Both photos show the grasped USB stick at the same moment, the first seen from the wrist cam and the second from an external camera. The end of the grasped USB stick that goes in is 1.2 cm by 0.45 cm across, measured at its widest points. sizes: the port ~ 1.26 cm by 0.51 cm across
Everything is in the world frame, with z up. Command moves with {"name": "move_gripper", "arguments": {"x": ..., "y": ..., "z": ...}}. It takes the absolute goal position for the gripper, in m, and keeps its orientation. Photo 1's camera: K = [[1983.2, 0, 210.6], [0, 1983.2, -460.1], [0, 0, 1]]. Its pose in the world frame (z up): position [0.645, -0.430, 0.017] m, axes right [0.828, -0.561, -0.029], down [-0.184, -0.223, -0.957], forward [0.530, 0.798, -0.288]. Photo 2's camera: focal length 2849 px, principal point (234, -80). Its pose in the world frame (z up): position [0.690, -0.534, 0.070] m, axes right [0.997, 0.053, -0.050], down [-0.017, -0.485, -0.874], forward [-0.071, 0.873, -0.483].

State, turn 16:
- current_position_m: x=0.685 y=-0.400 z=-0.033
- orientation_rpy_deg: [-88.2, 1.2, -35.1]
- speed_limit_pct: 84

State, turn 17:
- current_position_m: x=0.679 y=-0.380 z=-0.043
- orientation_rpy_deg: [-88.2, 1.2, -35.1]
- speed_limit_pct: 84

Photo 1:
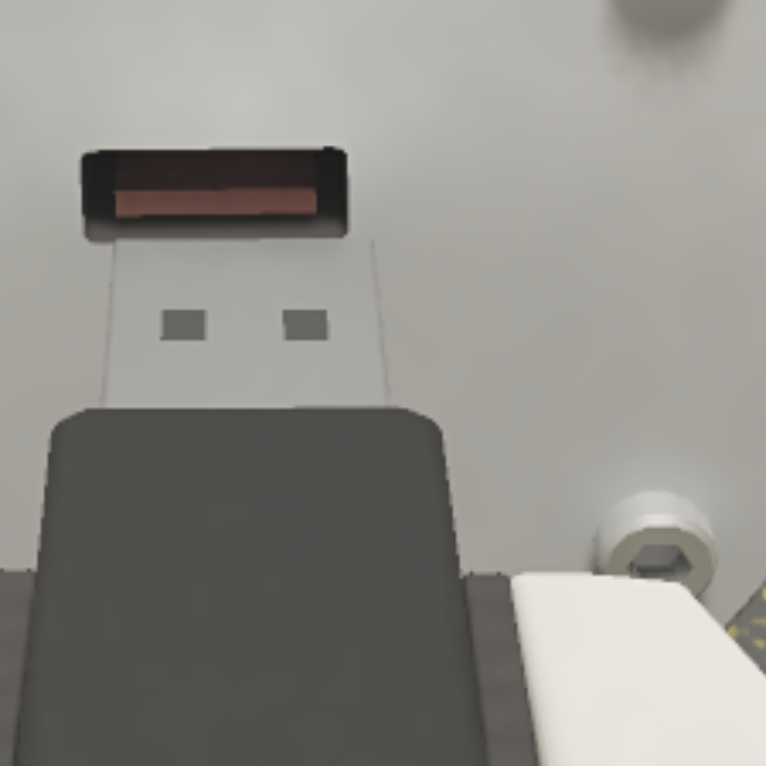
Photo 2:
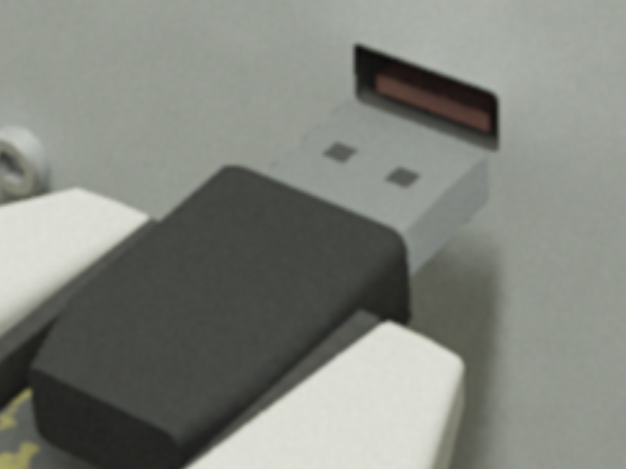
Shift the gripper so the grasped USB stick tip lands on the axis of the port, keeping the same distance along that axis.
{"name": "move_gripper", "arguments": {"x": 0.678, "y": -0.379, "z": -0.041}}
